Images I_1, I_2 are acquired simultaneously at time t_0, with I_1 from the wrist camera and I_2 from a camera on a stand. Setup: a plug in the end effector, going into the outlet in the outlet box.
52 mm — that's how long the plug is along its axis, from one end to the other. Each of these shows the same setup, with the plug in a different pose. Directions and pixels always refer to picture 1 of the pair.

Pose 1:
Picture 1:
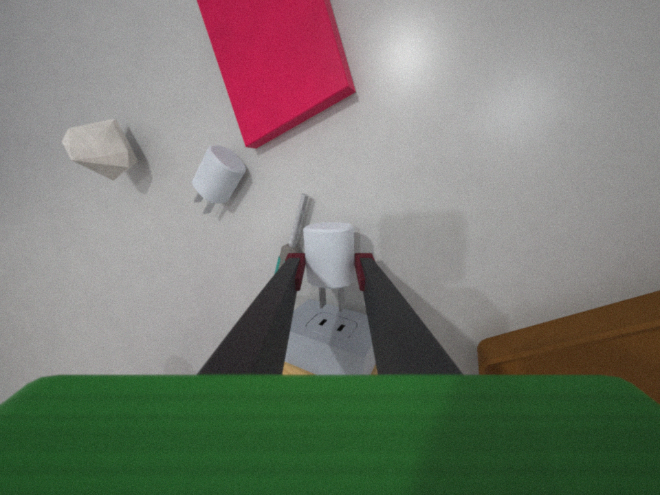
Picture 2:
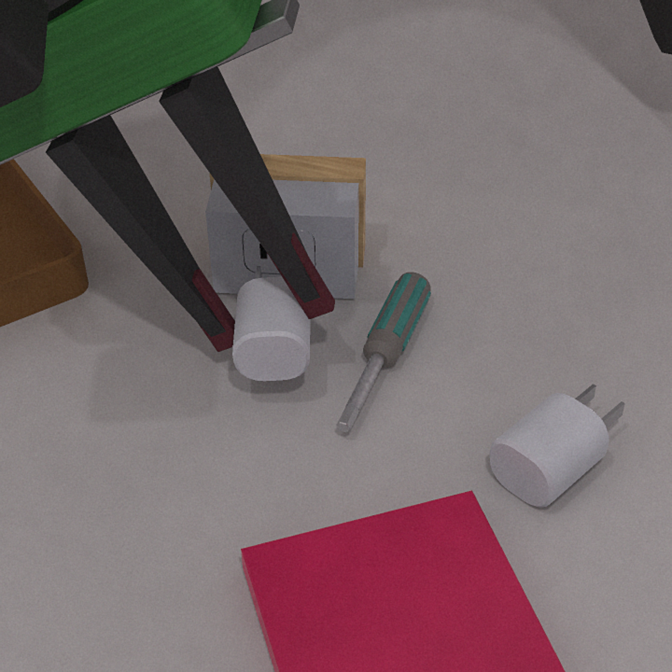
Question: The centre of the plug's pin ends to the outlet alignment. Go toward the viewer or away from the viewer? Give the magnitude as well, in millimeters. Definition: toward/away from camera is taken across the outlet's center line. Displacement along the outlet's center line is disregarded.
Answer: 0.2 mm away
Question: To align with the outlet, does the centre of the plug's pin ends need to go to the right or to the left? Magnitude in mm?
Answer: 0.1 mm right
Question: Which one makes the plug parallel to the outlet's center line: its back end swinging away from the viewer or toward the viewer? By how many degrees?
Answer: 1.0° toward
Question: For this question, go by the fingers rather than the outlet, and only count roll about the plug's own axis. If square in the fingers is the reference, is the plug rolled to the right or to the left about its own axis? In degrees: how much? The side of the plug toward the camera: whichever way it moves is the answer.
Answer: 23.6° left
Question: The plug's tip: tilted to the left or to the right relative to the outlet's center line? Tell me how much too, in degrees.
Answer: 5.0° right
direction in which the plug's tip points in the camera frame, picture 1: [0.05, 0.97, 0.26]

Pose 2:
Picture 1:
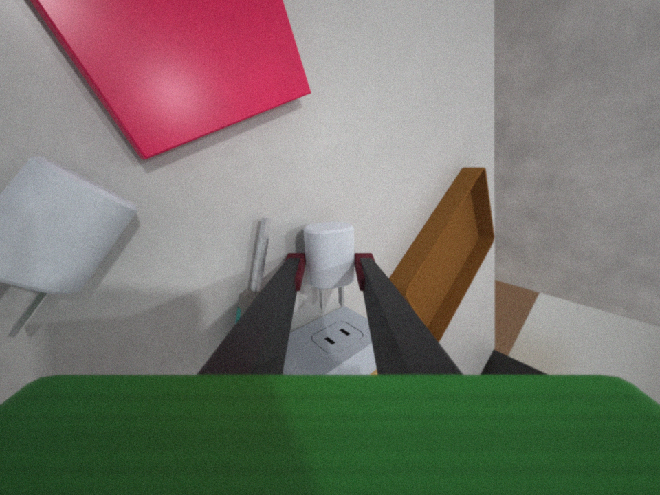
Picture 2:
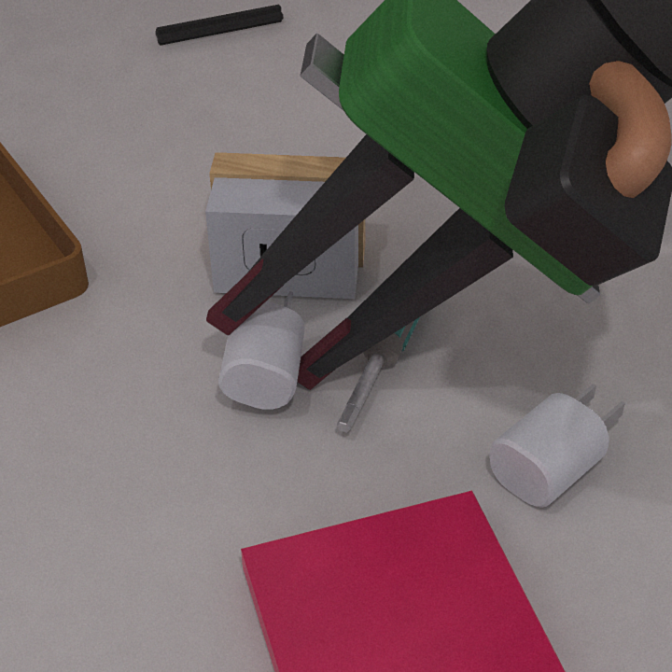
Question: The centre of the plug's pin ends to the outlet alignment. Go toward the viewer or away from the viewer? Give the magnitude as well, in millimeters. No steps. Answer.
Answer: 3.7 mm toward
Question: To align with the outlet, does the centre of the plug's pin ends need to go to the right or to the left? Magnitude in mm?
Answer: 3.1 mm right
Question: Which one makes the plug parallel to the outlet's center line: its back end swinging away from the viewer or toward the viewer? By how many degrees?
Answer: 1.9° toward
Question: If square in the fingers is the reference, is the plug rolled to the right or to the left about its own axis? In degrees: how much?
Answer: 18.2° right
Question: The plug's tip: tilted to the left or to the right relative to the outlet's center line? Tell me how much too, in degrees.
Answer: 1.2° right
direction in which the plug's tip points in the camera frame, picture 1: [0.04, 0.96, 0.29]

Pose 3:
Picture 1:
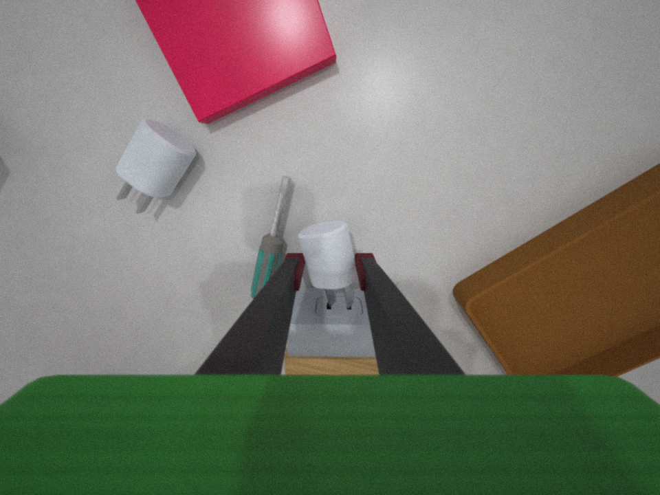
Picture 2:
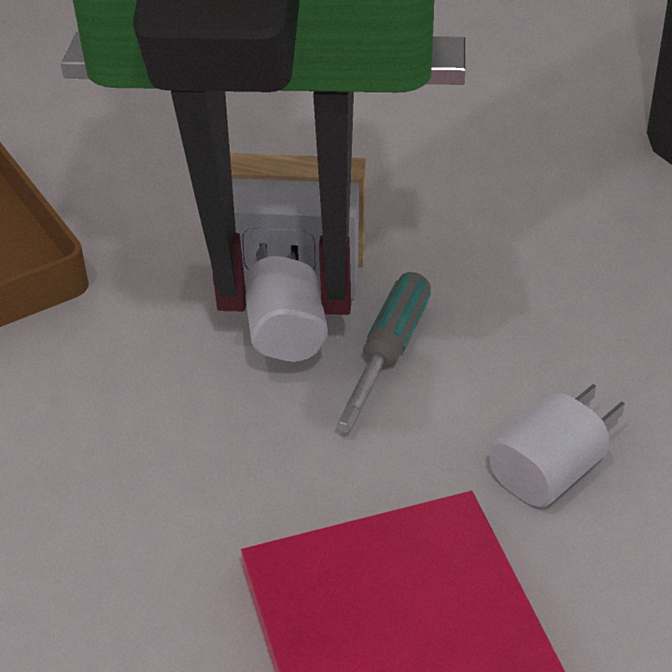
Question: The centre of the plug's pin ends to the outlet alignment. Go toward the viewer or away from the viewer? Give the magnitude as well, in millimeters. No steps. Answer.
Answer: 1.2 mm away
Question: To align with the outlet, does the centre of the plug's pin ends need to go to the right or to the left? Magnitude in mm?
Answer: 1.5 mm left
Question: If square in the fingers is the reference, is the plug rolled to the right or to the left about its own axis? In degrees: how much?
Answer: 27.7° left
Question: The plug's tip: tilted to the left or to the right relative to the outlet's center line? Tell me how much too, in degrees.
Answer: 13.0° right
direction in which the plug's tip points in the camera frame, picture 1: [0.23, 0.91, 0.34]
